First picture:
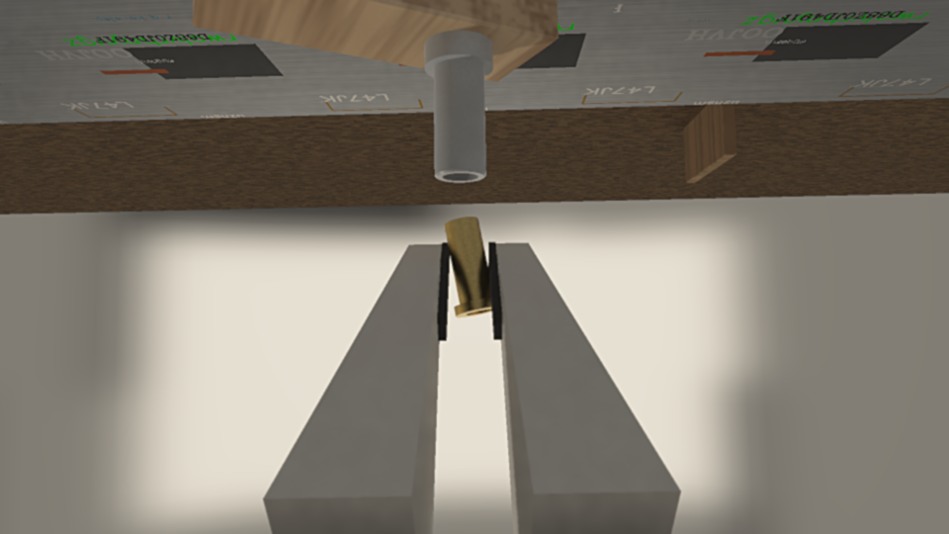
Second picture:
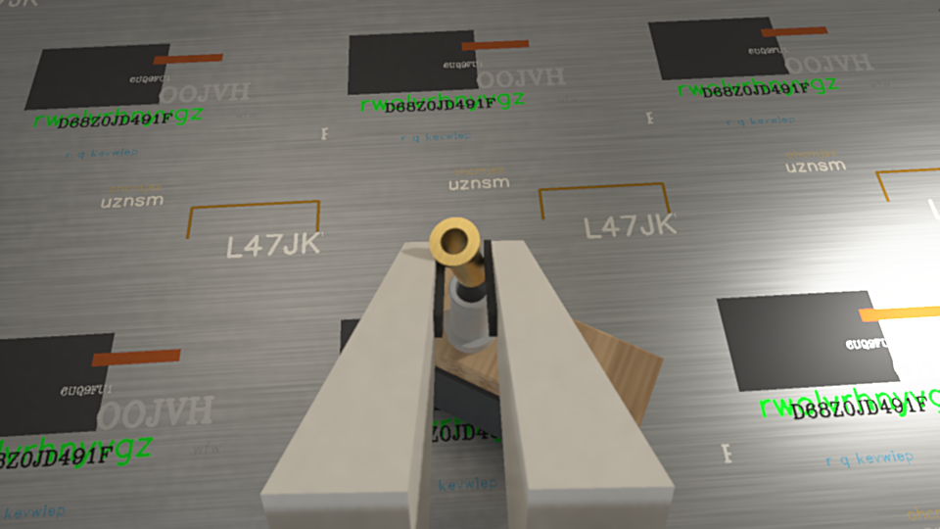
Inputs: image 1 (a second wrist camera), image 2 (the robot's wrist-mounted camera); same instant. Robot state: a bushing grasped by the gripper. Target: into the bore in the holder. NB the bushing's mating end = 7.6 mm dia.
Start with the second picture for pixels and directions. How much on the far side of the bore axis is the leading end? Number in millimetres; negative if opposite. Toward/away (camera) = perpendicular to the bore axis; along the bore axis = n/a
0.0
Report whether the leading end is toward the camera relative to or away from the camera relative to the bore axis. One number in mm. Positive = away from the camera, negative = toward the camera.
0.0
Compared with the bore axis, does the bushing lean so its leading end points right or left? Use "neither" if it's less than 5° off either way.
right
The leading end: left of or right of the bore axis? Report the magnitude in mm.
0.0 mm
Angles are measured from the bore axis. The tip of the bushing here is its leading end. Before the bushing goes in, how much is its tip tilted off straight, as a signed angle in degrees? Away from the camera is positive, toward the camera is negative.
+6.8°
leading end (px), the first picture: (461, 222)
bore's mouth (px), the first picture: (460, 177)
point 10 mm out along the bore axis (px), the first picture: (461, 222)
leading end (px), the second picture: (471, 271)
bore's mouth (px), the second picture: (471, 287)
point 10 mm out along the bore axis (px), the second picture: (471, 271)
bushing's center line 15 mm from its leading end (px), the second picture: (459, 249)
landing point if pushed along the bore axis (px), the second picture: (471, 287)
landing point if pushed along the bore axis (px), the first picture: (460, 177)
